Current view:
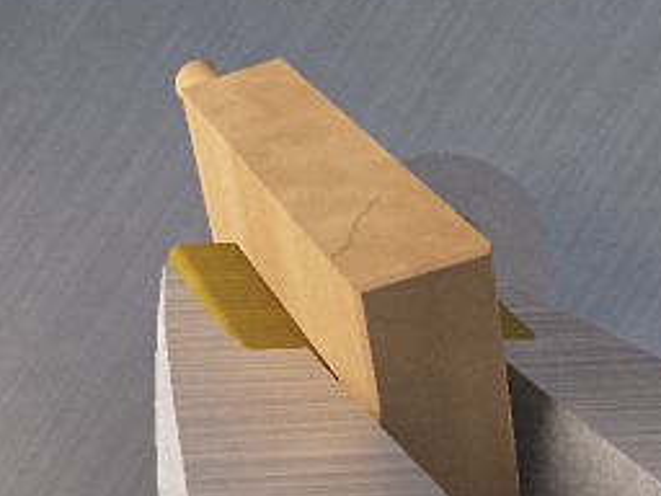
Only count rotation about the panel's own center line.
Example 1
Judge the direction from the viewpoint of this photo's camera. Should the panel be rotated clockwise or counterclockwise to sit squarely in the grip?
Clockwise
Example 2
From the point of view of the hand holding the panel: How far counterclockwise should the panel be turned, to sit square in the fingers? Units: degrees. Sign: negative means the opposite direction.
-17
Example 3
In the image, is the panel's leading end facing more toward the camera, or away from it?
Away
